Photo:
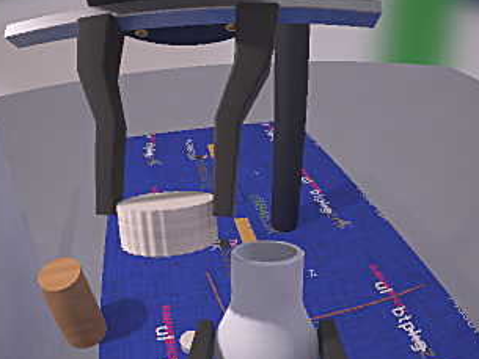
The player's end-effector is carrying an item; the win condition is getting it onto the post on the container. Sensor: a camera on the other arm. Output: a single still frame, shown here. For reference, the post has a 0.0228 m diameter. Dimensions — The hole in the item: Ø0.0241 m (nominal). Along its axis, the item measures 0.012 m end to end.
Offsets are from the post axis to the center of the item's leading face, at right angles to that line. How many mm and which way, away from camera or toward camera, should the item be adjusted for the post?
2 mm away from the camera.
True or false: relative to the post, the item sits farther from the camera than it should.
False
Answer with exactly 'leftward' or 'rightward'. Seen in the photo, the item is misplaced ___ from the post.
leftward
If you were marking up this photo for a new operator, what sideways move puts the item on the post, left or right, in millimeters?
Right, 29 mm
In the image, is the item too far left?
Yes
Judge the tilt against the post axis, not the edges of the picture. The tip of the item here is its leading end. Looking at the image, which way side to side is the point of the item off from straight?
Right
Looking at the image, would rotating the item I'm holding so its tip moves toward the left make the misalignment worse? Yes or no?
No
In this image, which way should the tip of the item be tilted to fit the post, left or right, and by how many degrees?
Left, 2 degrees
